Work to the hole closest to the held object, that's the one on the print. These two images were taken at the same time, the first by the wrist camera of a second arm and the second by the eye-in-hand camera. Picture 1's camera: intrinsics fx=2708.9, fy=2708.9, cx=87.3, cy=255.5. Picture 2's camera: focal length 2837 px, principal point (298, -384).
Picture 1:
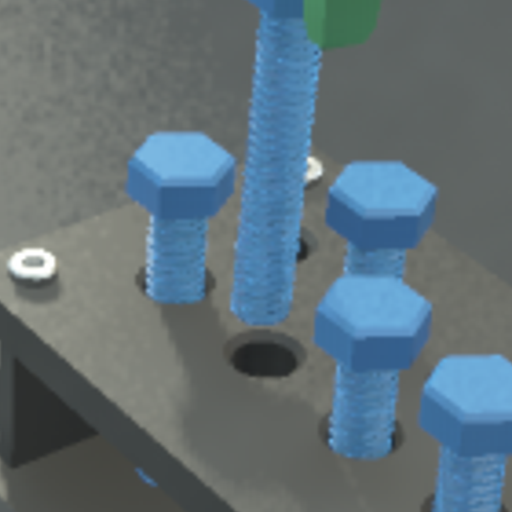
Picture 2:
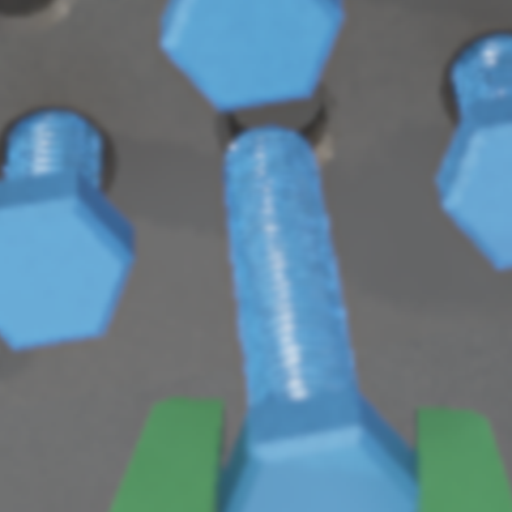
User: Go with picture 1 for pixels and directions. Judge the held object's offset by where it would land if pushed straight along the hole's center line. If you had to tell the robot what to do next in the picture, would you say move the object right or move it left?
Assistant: I'd say move it right.

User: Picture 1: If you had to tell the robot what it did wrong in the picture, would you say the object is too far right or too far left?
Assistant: I'd say it's too far left.
